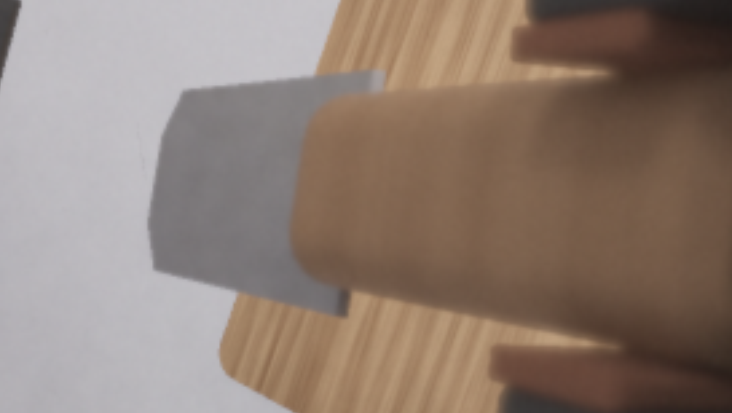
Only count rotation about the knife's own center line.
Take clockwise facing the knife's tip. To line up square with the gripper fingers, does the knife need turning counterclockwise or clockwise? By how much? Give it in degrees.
Clockwise, 5°
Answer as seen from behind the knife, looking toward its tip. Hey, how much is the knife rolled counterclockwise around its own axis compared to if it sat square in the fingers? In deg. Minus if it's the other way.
-5
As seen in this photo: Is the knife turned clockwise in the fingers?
Yes
